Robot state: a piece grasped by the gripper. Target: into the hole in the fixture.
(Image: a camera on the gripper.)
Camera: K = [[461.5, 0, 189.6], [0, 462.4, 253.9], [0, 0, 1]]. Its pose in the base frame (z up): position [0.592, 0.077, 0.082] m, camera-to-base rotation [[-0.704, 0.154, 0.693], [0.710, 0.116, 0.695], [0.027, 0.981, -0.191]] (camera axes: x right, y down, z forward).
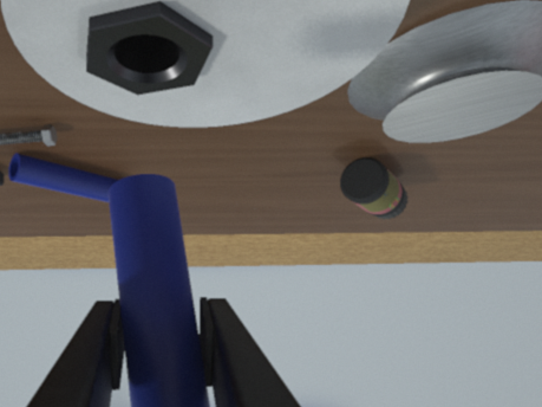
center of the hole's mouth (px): (147, 60)
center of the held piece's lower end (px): (141, 190)
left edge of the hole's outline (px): (113, 59)
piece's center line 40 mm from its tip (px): (163, 351)
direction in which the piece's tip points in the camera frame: [-0.15, -0.94, 0.32]
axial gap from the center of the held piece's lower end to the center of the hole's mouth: 38.2 mm
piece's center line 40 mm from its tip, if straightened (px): (143, 354)
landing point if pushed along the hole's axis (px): (140, 53)
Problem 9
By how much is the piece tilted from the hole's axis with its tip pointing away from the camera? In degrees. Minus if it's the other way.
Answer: 8.3
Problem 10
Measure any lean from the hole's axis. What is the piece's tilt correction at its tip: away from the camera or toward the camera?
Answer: The tip needs 8.3° toward the camera.
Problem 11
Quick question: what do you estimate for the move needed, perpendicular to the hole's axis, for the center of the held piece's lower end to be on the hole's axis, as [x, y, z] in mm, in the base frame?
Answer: [1.6, 3.5, 0.0]
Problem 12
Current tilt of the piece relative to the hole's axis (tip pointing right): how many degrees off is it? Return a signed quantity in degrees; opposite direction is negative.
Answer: -6.5
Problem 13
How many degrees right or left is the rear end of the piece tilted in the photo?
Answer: 6.5° right.
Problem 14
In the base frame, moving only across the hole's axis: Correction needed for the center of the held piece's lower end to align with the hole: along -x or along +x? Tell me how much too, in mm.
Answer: +x, 1.6 mm
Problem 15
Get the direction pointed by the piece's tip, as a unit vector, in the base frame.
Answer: [0.18, 0.00, -0.98]
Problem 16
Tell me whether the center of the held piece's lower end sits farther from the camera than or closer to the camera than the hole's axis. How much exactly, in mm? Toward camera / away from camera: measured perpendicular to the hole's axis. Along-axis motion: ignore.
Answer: closer, 3.4 mm
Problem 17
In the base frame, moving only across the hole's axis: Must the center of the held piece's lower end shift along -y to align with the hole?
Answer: no
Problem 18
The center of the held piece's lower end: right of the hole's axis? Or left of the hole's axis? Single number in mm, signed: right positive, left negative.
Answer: -1.7
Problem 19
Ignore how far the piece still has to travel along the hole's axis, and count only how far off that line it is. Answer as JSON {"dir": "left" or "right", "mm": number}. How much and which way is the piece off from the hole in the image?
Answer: {"dir": "left", "mm": 1.7}
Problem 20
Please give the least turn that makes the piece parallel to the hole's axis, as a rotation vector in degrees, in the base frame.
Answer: [0, 10, 0]
